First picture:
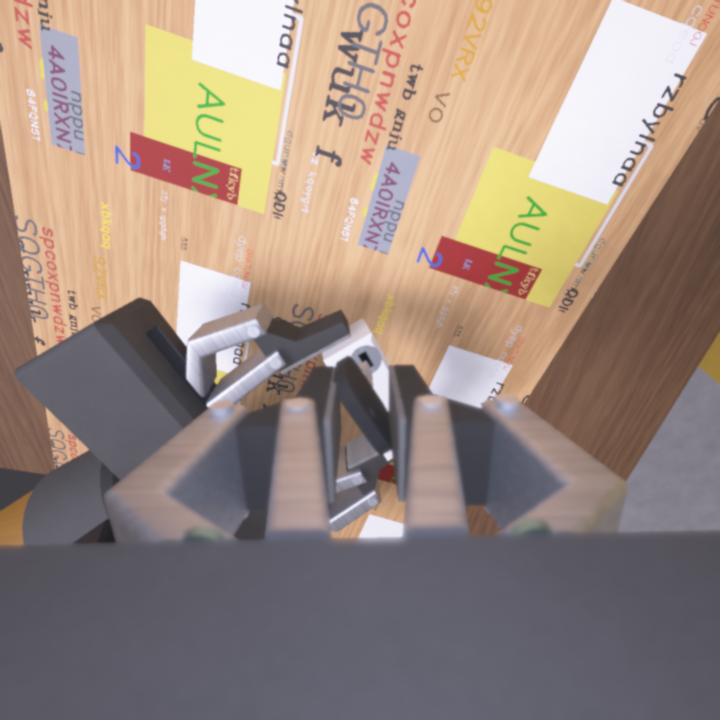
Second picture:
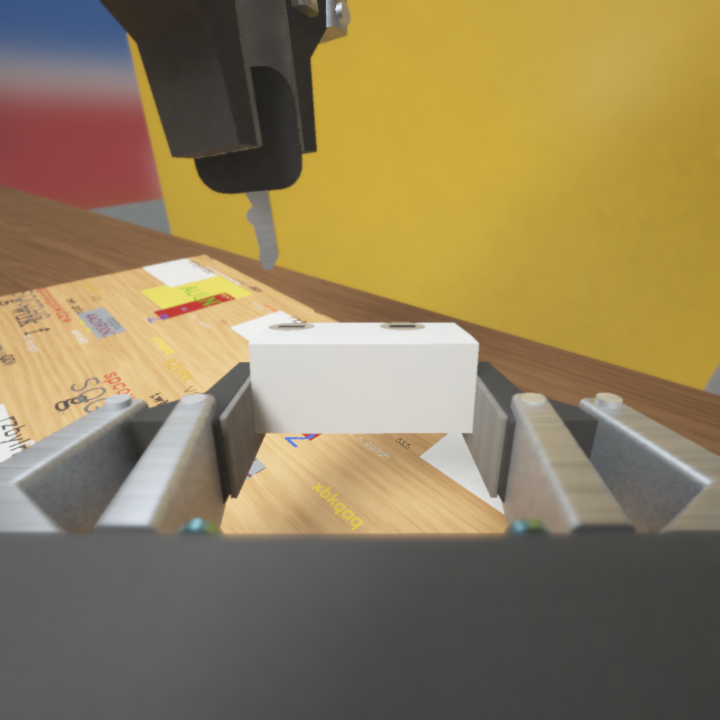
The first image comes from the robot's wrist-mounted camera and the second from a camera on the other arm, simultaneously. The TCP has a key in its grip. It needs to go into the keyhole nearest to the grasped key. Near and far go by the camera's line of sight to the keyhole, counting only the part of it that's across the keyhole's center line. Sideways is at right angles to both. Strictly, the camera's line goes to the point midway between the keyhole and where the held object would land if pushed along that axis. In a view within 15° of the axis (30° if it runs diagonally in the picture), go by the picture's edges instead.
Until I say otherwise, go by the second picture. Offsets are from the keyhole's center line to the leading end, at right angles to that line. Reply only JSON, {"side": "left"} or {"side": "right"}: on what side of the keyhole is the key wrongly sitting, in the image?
{"side": "left"}
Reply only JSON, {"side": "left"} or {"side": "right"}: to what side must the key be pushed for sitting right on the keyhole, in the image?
{"side": "right"}
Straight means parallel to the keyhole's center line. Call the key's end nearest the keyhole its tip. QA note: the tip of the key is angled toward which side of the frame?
Right
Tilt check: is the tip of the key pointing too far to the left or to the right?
right
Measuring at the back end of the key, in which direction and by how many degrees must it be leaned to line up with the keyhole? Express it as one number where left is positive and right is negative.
-6.2°
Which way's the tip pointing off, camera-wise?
Away from the camera.
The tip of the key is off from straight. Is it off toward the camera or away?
away
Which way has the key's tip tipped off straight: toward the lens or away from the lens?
Away from the lens, by 5.8°.
